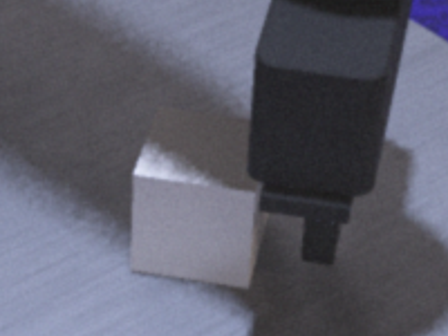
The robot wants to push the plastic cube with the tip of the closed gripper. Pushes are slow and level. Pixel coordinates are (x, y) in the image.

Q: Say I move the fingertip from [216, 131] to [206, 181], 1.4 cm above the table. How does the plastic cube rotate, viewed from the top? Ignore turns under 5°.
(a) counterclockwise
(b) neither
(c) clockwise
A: b
